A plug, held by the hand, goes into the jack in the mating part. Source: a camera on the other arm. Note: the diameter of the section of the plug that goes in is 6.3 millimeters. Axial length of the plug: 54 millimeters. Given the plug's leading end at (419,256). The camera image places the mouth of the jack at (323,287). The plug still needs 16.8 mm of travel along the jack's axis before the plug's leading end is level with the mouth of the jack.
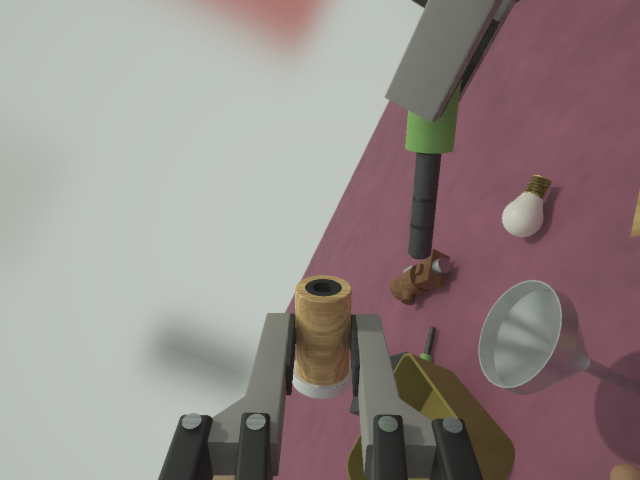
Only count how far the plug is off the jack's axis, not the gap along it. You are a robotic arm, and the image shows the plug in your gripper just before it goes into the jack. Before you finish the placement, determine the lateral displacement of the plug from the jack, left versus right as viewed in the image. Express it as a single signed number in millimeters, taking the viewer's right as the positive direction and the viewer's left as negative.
+27.8 mm
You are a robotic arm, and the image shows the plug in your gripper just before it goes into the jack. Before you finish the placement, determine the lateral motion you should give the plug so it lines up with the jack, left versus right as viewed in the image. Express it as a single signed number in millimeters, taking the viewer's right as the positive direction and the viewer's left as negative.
-27.8 mm
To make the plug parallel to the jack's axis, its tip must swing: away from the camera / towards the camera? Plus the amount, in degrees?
0 deg
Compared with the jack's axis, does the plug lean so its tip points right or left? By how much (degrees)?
0 deg
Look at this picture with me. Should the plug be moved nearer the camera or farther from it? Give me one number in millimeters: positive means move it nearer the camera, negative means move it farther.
-10.1 mm
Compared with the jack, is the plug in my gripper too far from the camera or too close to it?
It's too close to the camera.
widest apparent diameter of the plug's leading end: 16 px
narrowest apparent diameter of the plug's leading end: 6 px
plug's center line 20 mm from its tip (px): (425,186)
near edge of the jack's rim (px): (322,292)
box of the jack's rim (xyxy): [312, 282, 334, 292]
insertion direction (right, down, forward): [-0.01, 0.93, 0.37]
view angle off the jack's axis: 62 deg
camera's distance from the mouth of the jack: 15.2 cm
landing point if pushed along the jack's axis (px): (414,309)
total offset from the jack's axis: 29.5 mm
